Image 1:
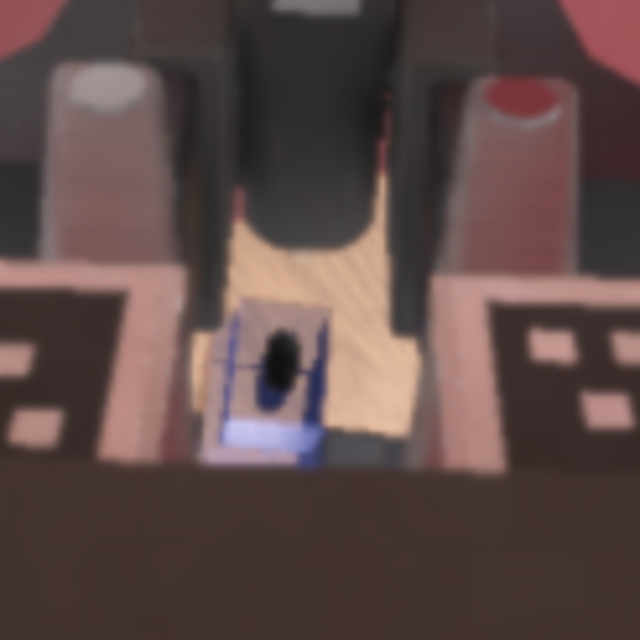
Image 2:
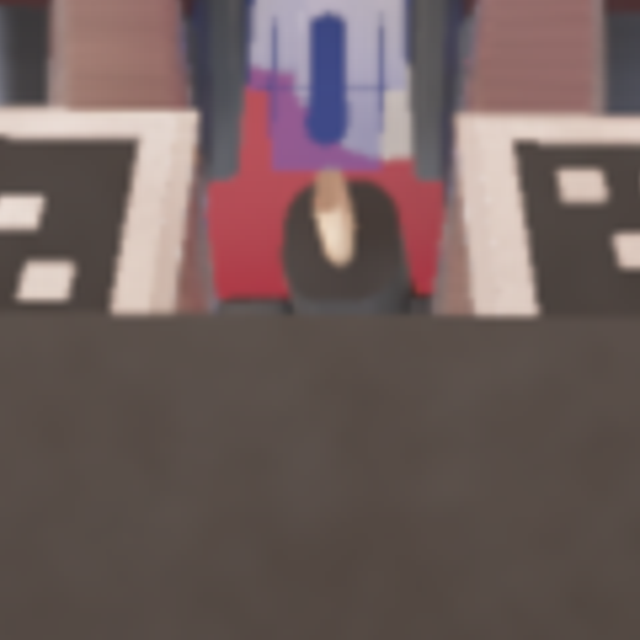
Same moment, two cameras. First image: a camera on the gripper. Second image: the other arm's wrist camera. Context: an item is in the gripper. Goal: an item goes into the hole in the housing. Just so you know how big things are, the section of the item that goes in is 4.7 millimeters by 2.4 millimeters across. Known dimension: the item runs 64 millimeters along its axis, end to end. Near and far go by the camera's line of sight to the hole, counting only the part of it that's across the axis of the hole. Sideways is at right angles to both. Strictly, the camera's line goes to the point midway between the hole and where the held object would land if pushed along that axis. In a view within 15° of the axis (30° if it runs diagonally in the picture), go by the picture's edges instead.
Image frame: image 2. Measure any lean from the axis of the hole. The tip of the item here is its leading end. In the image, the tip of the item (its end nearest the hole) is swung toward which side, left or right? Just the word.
left
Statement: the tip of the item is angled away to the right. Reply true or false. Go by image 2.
false
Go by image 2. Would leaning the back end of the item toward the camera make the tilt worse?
No
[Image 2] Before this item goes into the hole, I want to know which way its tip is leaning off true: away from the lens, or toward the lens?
Toward the lens
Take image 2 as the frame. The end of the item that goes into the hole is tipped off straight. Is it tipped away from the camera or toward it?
toward
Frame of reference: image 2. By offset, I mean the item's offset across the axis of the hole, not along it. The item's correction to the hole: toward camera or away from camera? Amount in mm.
Toward camera, 5.6 mm.
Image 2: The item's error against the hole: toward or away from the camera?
Away
